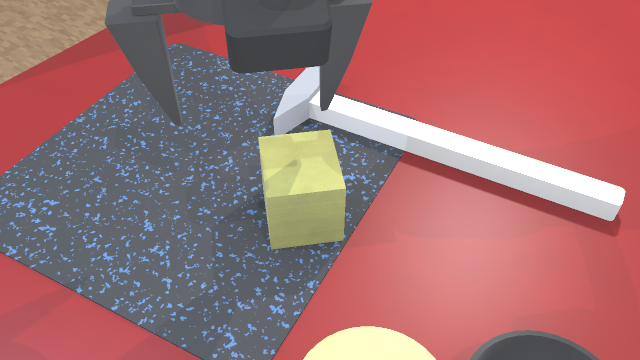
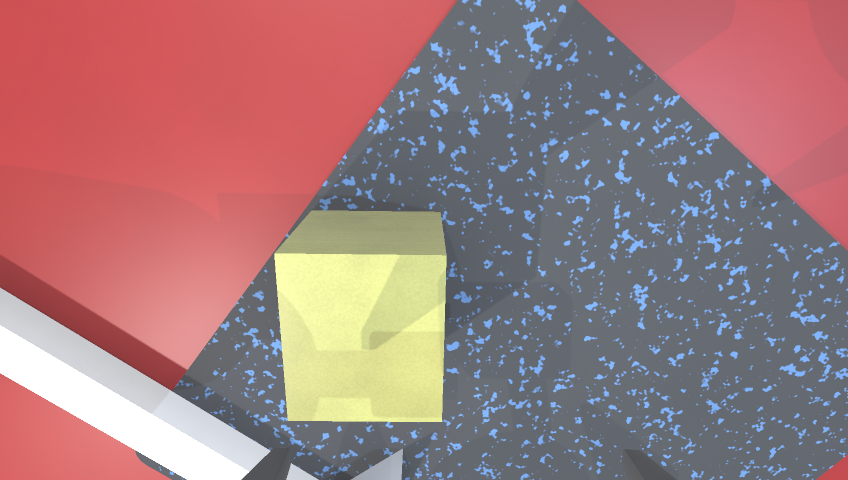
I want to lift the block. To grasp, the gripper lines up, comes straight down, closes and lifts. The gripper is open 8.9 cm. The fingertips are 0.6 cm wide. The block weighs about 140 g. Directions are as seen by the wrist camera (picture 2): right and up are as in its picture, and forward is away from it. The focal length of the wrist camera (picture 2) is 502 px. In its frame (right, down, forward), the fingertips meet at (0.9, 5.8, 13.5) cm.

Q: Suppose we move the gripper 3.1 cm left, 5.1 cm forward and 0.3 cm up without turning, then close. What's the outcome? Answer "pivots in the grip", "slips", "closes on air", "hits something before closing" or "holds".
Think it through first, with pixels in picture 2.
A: Open fingertips: (243, 388) and (484, 389)
Their height above the table: 3.0 cm
Way in: clear.
The fingers overlap it by 2.2 cm from their tips.
Width at the pads: 4.9 cm
Once gripped, the pads press on it head-on.
Weight: about 140 g
Center of mass: (371, 306), 2.9 cm horizontally from the middle of where it's gripped
The pads can hold that.
Answer: holds

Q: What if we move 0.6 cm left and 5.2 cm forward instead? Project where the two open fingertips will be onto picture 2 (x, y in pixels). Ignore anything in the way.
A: (313, 394) and (552, 395)
